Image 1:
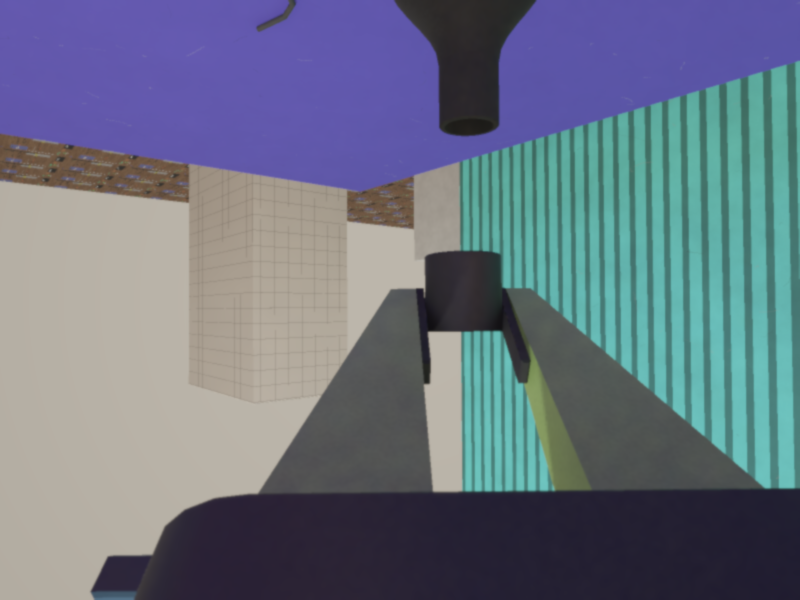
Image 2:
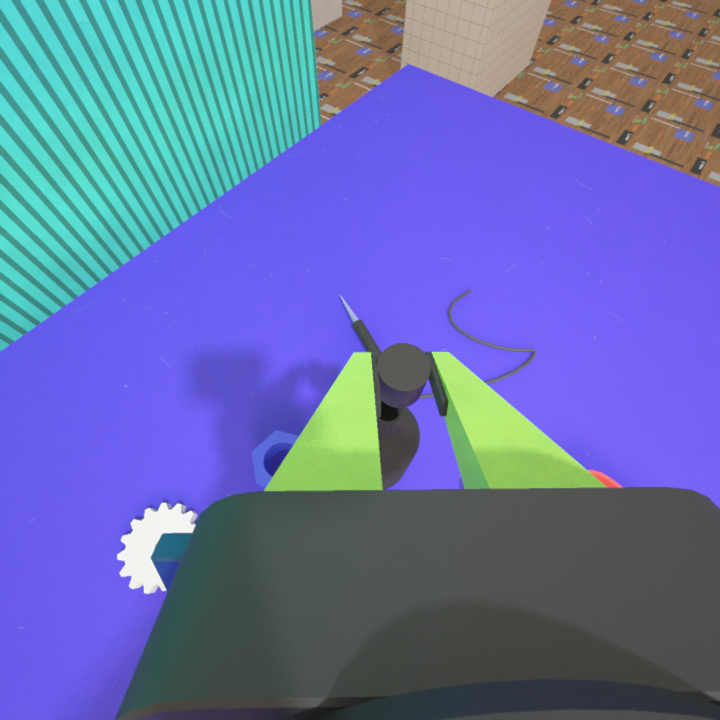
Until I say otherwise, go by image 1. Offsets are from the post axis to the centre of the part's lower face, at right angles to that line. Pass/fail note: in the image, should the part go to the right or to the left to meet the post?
To the right

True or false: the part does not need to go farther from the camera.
False

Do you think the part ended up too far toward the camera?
Yes

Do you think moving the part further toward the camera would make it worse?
Yes

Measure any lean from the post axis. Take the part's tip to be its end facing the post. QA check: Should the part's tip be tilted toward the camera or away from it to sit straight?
The tip should be tilted 2° toward the camera.

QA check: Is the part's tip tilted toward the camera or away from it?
The tip is tilted 2° away from the camera.

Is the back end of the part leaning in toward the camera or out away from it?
toward
